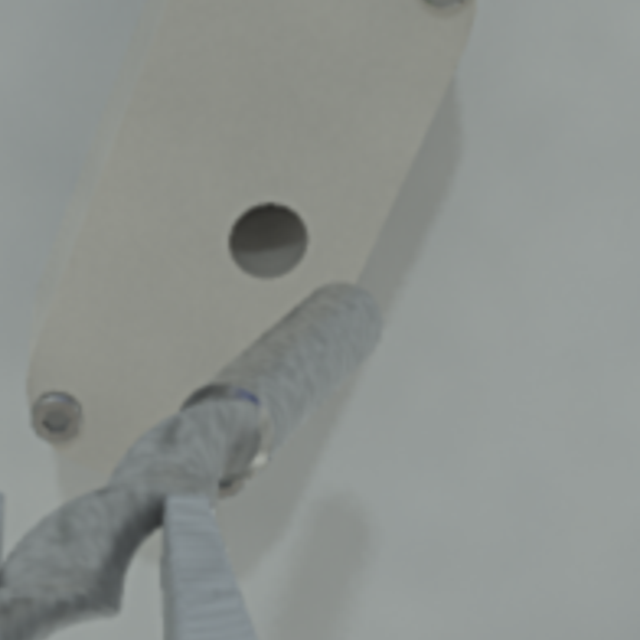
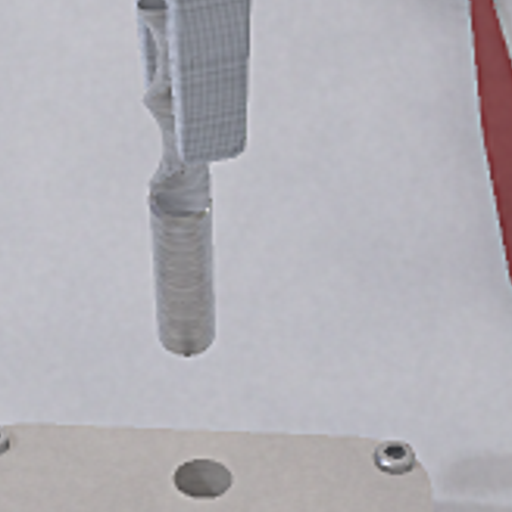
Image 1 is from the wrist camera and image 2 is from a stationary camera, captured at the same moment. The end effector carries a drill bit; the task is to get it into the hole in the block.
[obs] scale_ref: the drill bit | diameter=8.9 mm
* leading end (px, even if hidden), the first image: x=343, y=321
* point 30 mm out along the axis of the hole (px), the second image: x=198, y=333
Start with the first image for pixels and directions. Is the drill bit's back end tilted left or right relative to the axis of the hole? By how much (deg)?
left, 18°
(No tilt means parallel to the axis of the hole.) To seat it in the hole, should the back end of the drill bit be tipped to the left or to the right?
right
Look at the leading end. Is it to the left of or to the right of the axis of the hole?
right
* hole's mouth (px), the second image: x=202, y=478
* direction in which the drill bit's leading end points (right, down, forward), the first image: [0.39, -0.36, 0.85]
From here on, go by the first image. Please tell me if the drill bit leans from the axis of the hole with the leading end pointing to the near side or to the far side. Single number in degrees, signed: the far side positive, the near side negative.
+13
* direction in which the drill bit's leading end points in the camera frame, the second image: [0.20, 0.57, 0.80]
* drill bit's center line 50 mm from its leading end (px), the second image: x=178, y=166
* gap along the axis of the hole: 25.2 mm
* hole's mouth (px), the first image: x=268, y=241
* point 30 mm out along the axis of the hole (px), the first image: x=288, y=339
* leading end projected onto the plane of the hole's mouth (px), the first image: x=321, y=241
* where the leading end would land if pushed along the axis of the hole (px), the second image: x=190, y=454
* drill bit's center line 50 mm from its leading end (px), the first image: x=190, y=464
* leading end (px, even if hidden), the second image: x=186, y=333
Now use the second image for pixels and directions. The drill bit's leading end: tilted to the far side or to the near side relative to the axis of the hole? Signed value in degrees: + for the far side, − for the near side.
+22
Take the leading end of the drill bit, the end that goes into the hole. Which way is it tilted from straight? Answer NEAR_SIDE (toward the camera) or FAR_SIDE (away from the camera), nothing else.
FAR_SIDE
